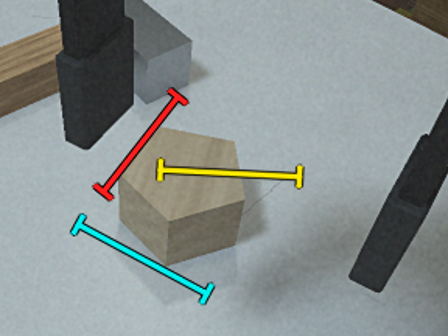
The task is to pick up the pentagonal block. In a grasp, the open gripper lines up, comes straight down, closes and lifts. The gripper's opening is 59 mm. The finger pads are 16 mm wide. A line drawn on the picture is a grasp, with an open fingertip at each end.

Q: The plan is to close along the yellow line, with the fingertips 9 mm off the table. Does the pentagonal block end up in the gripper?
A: No
